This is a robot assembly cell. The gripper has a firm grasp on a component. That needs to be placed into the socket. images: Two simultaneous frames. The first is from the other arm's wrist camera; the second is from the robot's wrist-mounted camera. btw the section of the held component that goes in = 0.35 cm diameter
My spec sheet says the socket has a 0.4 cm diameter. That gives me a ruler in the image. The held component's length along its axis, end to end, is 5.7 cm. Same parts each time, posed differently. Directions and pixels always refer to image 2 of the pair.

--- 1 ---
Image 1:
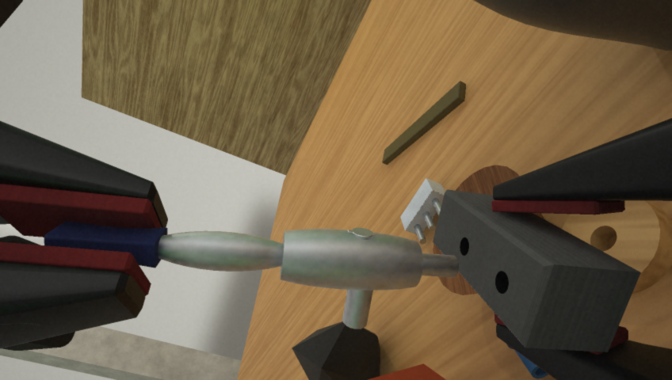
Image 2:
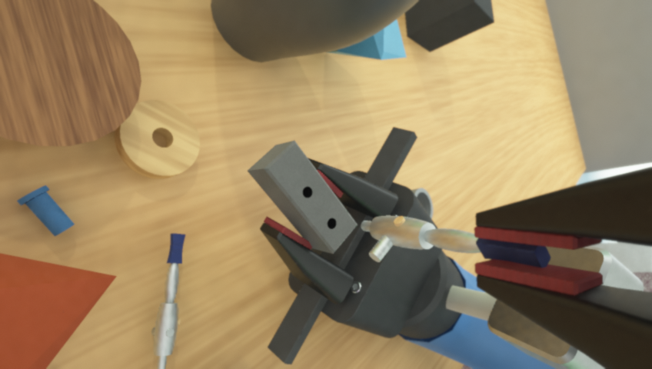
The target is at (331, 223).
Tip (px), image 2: (364, 225)
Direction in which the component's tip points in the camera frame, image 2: [-0.54, -0.02, 0.84]

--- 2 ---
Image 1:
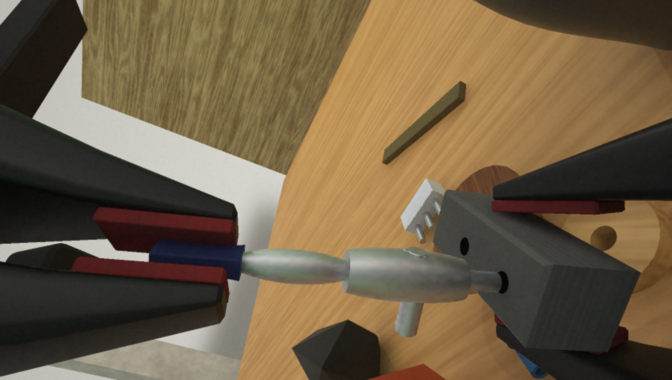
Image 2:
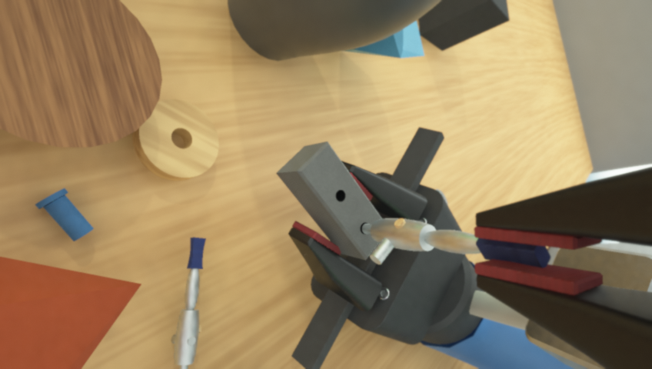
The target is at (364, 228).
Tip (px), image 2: (365, 228)
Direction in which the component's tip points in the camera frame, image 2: [-0.53, 0.00, 0.85]

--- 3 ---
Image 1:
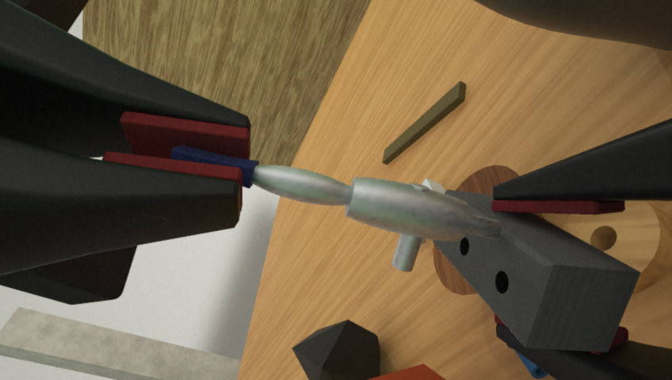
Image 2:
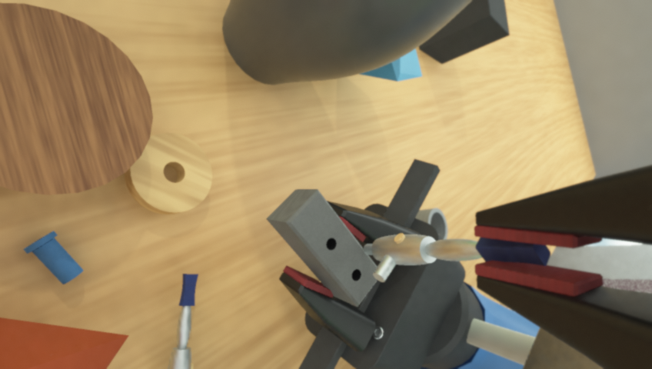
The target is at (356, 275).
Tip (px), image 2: (367, 249)
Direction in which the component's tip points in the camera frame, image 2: [-0.52, 0.14, 0.84]

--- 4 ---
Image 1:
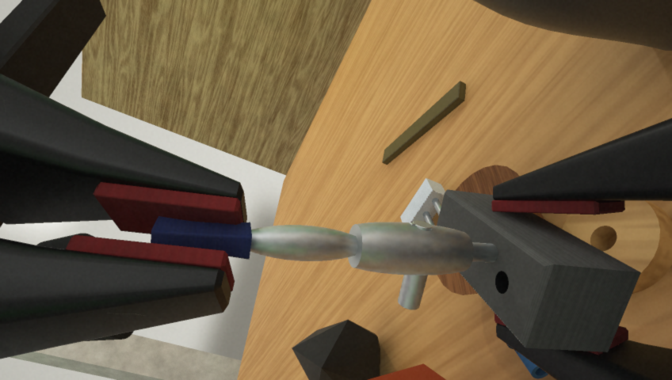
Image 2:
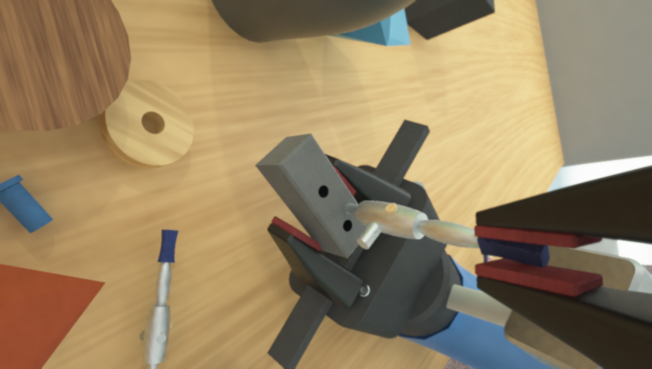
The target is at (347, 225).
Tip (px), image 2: (348, 208)
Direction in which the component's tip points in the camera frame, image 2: [-0.67, -0.13, 0.73]
